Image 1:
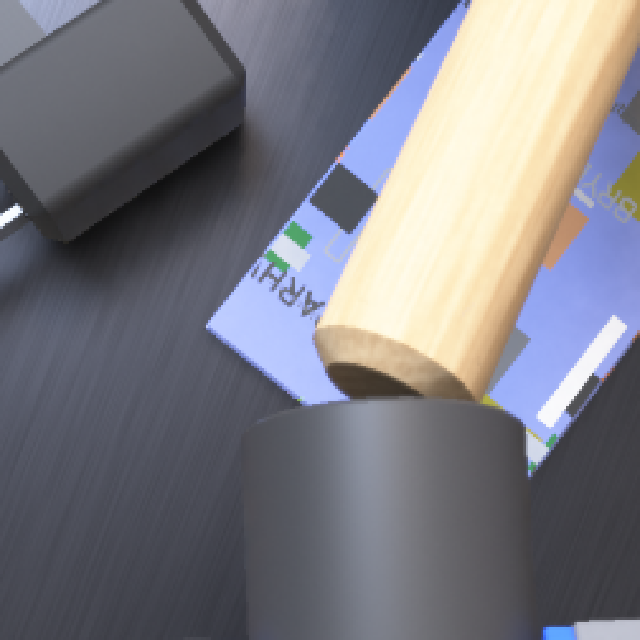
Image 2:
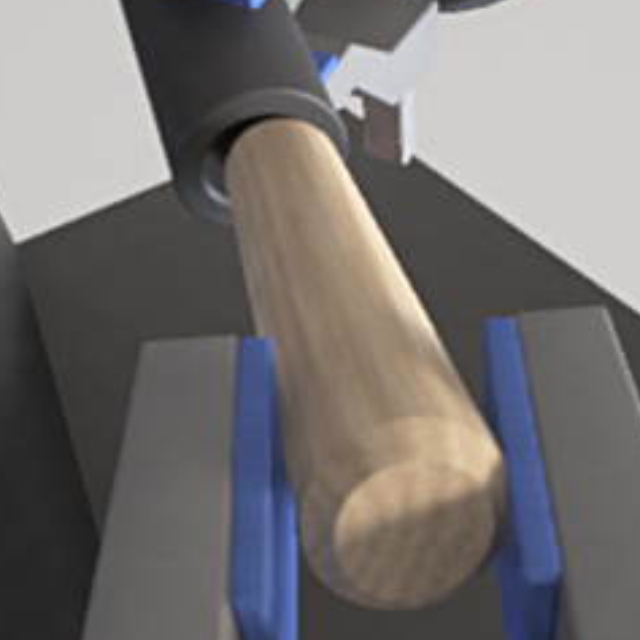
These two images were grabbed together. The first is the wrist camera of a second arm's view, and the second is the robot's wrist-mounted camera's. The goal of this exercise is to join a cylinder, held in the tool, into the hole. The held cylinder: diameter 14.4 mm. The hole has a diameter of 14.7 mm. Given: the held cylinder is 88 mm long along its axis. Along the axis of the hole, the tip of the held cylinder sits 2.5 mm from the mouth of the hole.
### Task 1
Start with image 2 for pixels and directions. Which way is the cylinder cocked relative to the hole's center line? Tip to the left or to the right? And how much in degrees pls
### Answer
0 deg

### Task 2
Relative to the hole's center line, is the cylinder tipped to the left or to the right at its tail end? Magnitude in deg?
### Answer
0 deg

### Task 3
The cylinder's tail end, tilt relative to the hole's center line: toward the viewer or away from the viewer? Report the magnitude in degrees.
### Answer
Toward, 27 deg

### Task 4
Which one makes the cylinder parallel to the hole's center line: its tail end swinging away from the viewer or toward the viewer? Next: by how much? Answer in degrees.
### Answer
Away, 27 deg

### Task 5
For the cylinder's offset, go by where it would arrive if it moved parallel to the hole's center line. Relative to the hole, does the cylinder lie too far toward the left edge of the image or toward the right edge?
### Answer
It lies too far toward the right edge.

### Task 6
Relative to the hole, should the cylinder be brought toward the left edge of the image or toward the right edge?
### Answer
It should be brought toward the left edge.

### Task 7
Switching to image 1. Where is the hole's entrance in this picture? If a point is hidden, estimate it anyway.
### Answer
(384,433)

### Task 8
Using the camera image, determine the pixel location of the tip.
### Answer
(384,396)

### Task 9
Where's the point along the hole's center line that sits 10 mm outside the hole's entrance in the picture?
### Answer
(378,313)

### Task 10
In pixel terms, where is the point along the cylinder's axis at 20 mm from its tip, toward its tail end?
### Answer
(481,187)

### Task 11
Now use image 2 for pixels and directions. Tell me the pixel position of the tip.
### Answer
(281,170)

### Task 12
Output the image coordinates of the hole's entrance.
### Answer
(261,162)

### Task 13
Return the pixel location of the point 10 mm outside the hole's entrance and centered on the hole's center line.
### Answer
(280,214)

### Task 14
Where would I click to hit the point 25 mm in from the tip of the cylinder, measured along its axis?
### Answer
(303,230)

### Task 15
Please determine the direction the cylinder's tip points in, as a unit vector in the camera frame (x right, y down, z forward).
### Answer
[-0.22, -0.33, 0.92]

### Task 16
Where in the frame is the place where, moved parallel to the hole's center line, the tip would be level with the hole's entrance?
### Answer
(276,158)

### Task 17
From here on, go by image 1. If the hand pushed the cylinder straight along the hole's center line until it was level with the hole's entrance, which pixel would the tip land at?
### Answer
(386,427)
